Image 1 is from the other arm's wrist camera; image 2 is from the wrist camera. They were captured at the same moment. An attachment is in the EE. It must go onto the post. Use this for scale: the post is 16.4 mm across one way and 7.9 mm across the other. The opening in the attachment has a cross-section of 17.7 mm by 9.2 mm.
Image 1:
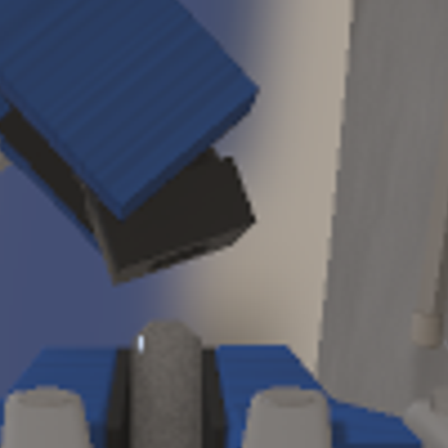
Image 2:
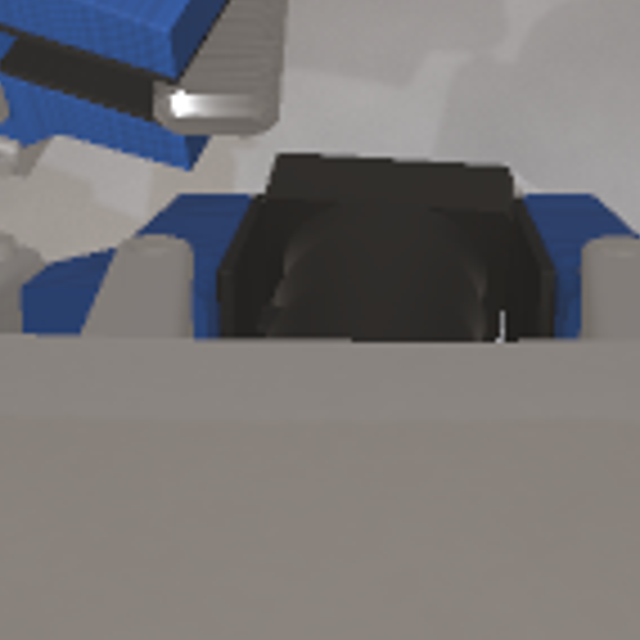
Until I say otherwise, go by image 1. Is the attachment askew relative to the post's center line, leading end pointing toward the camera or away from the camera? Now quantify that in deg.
Away, 6.2°
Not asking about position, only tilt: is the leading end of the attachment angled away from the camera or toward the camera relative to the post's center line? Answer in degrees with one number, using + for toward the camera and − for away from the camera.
-6.2
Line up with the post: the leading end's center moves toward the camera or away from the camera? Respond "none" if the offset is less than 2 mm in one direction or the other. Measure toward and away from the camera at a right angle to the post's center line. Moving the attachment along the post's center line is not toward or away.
Toward
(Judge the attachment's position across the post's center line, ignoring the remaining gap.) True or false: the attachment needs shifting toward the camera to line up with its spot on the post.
True
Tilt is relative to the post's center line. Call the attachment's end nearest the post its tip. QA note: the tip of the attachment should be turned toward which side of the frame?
Left
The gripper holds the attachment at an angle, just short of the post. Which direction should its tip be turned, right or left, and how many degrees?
Left, 19.3 degrees
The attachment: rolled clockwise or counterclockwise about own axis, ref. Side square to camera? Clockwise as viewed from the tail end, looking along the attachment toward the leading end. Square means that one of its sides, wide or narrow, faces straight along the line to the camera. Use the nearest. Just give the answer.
Counterclockwise
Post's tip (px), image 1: (166, 326)
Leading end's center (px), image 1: (180, 256)
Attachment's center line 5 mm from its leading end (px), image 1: (168, 223)
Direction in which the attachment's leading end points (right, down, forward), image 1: [0.33, 0.94, 0.00]
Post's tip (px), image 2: (214, 126)
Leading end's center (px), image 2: (391, 224)
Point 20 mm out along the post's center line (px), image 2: (198, 261)
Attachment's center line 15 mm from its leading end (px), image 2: (380, 305)
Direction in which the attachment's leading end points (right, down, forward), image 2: [0.11, -0.56, 0.82]
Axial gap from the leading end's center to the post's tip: 12.7 mm
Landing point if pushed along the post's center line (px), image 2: (391, 140)
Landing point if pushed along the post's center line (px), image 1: (180, 347)
